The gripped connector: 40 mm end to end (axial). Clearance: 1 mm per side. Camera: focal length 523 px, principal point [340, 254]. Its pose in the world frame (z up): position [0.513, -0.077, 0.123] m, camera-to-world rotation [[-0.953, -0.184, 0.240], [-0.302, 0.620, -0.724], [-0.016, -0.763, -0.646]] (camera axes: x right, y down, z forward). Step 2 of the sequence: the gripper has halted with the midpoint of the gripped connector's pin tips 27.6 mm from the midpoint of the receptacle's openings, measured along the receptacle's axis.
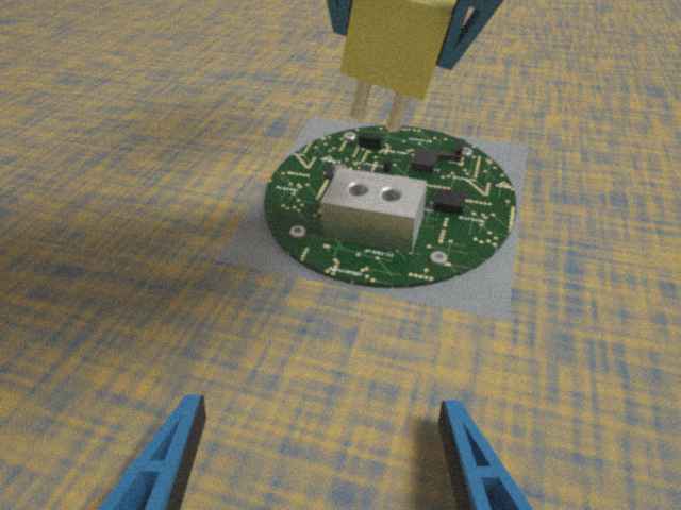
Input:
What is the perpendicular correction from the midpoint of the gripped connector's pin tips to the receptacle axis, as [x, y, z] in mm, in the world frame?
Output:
[0.0, 0.1, 0.0]
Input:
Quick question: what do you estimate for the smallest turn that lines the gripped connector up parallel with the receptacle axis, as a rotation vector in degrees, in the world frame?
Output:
[0, 13, -1]
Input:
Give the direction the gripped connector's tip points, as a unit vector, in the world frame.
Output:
[0.22, -0.08, -0.97]
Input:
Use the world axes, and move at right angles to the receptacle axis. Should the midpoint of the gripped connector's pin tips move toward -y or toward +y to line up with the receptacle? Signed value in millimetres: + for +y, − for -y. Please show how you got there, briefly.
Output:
Move to the right ≈ 0.0 mm, along [-0.97, -0.25, 0.02]
Move further from the camera ≈ -0.1 mm, along [0.25, -0.96, 0.08]
y: 0.0 × -0.25 + -0.1 × -0.96 = 0.1 mm
So: 0.1
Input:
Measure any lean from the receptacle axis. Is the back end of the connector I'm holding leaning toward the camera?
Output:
Yes.
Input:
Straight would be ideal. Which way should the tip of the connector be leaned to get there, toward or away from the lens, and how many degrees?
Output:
Toward the lens, 3°
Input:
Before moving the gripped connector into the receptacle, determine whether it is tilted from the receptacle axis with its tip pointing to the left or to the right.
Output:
left
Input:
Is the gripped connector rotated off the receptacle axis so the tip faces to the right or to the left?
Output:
left
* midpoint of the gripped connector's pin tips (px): [374, 121]
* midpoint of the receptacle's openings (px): [374, 191]
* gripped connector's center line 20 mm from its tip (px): [390, 62]
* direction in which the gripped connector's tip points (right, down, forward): [-0.17, 0.65, 0.74]
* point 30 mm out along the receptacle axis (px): [374, 114]
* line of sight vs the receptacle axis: 52°
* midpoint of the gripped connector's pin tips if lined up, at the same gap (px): [374, 121]
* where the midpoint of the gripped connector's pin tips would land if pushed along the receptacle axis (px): [374, 191]
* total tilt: 13°
